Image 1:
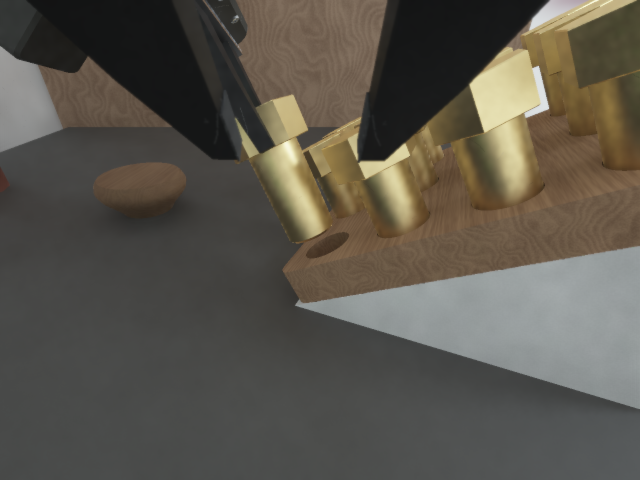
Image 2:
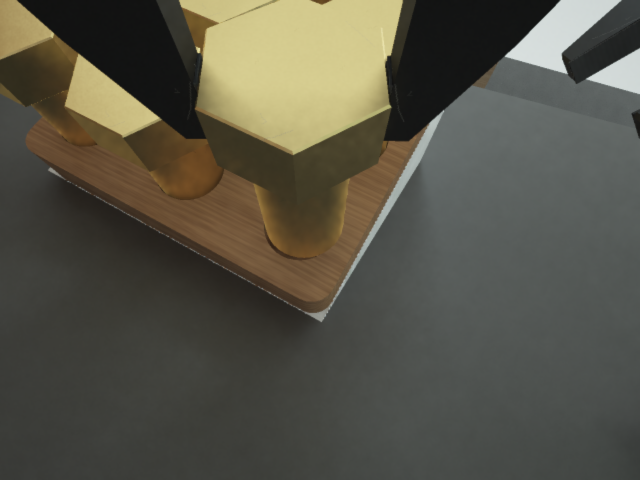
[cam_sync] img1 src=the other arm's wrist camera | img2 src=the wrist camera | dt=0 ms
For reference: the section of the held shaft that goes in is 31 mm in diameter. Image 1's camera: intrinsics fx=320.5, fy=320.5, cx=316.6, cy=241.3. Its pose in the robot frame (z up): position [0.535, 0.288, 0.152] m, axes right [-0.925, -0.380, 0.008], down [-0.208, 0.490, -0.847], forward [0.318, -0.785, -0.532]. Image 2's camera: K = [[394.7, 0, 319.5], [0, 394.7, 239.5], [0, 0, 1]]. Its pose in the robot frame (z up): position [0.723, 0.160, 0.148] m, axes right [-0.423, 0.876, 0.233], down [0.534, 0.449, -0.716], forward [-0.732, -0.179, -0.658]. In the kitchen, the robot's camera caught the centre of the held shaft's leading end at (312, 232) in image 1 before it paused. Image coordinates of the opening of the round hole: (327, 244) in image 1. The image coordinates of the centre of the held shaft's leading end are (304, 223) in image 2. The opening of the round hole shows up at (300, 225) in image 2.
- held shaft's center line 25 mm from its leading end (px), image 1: (295, 198)
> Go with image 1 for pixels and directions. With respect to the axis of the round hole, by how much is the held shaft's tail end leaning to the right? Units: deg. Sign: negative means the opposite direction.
3
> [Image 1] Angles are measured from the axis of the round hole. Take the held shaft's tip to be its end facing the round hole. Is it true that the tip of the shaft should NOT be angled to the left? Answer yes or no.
yes
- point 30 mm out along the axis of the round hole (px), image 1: (306, 205)
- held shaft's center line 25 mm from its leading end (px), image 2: (302, 191)
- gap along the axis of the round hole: 13.0 mm
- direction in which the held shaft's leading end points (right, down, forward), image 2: [-0.01, 0.40, 0.91]
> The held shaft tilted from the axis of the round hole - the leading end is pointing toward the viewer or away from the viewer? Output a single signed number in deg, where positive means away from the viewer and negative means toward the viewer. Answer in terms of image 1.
1
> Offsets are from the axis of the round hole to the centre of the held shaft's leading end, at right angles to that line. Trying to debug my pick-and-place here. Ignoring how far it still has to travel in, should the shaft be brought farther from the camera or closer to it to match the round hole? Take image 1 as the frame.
Farther
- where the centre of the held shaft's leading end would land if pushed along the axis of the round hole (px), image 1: (321, 249)
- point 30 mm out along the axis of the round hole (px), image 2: (295, 193)
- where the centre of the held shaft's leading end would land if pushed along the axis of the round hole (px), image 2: (305, 235)
